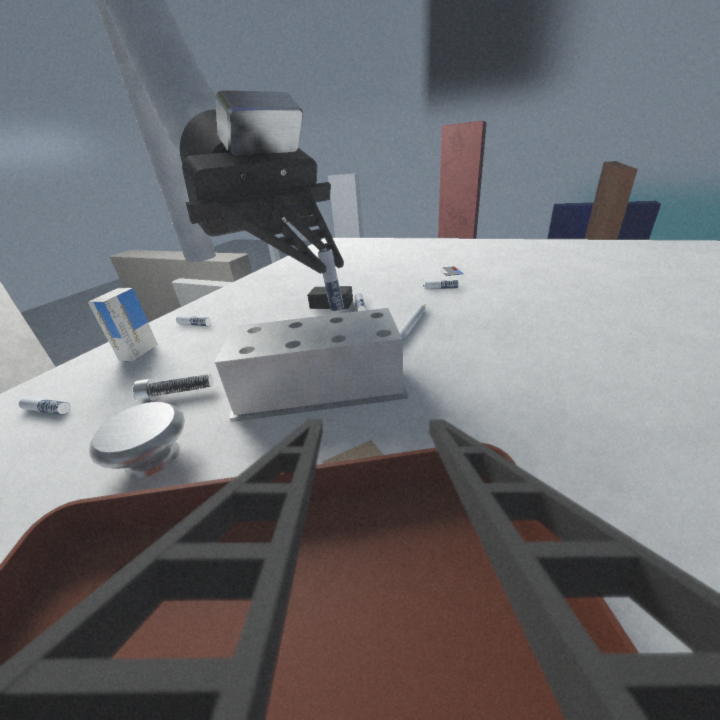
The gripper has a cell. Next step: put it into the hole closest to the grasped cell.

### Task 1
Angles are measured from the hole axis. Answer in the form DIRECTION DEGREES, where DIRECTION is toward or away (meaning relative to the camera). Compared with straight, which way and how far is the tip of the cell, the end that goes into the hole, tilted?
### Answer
toward 4.0
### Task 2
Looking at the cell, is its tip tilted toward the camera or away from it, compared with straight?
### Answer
toward
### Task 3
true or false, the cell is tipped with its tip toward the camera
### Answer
true
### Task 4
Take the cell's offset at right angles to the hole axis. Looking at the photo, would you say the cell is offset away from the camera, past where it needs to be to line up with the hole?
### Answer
No
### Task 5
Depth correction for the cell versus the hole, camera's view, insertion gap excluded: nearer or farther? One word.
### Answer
farther
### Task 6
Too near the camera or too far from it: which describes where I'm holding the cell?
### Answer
Too near the camera.
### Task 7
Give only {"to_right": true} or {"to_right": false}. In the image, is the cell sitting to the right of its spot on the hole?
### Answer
{"to_right": true}
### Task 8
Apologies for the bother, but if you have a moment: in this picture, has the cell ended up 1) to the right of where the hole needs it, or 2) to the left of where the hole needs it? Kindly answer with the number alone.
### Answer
1
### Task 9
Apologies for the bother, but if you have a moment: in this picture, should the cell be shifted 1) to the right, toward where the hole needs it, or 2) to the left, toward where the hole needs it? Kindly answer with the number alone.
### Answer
2
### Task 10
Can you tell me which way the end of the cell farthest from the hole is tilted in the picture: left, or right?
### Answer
Left
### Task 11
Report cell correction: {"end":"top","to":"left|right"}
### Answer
{"end":"top","to":"right"}
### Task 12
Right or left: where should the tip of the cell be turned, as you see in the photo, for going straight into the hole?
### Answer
left
